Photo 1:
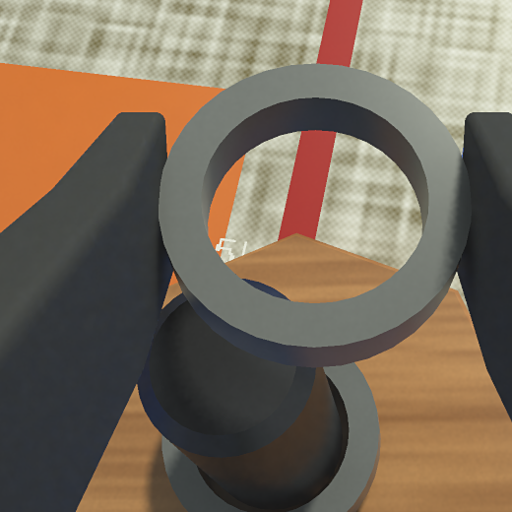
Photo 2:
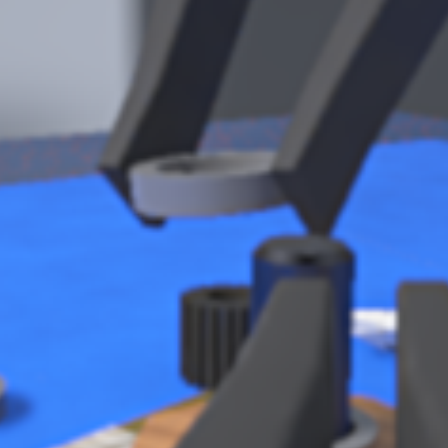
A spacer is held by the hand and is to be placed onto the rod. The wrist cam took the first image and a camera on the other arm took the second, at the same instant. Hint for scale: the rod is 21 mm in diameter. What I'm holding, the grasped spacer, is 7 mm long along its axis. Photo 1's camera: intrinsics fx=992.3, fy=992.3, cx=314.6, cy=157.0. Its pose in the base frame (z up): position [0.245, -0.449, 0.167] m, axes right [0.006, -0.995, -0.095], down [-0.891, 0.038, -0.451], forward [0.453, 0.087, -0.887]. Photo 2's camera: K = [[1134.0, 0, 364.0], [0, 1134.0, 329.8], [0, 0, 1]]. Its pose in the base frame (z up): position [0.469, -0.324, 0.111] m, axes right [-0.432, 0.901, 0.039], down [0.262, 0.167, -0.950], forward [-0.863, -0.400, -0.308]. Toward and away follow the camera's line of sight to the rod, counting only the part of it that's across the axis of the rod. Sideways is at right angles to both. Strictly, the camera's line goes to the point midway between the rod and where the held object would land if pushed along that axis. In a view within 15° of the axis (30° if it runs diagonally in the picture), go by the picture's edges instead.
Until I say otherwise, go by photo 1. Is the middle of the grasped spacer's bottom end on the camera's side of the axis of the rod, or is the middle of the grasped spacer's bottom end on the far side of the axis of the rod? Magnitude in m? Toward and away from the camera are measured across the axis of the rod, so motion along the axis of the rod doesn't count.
far side, 0.007 m

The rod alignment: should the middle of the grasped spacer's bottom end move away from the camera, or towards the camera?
towards

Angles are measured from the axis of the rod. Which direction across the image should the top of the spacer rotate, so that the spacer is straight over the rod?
Left

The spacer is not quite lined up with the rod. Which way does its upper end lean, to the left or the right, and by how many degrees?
To the right, 5°
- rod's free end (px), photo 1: [222, 359]
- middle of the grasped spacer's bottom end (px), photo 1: [315, 223]
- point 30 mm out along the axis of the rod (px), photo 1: [161, 265]
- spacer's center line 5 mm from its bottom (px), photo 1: [315, 204]
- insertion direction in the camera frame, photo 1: [0.10, 0.45, 0.89]
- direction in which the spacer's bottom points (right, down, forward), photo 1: [0.00, 0.47, 0.88]
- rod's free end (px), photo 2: [304, 242]
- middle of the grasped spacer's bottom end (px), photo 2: [221, 201]
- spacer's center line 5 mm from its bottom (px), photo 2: [219, 175]
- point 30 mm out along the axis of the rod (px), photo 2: [308, 88]
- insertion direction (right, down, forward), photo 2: [-0.04, 0.95, 0.31]
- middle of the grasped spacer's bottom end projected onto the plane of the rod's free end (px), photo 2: [221, 247]
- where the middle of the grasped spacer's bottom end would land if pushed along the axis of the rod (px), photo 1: [322, 253]

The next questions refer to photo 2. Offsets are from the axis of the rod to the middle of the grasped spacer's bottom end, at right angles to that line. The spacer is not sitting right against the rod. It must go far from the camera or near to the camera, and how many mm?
Far from the camera, by 5 mm.
